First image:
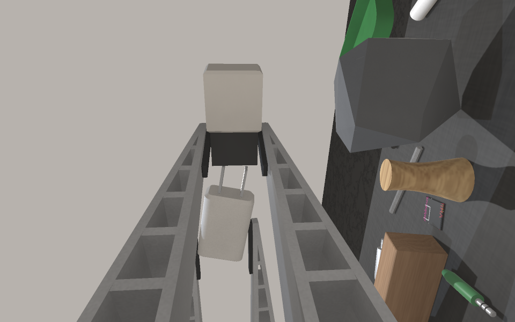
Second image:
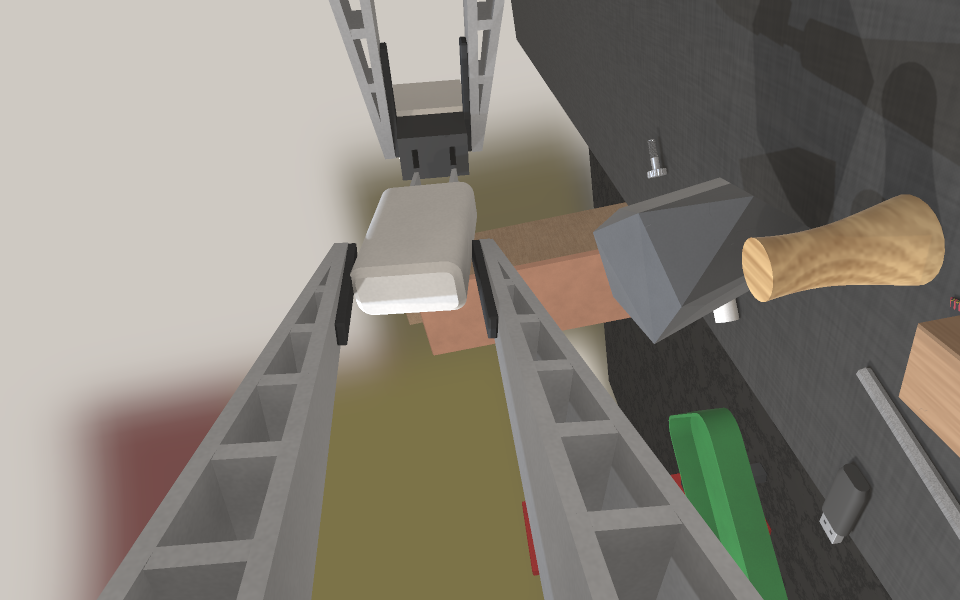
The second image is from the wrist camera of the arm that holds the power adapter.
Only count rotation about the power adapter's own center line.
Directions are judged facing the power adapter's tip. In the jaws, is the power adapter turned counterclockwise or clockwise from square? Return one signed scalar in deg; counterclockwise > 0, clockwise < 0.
-10

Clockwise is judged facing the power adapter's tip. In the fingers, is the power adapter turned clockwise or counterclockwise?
Clockwise

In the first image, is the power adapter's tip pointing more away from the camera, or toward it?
Toward

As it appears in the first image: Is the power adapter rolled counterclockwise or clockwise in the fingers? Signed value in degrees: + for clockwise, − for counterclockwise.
10

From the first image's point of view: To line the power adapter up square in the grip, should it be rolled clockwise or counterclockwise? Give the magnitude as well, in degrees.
10° counterclockwise
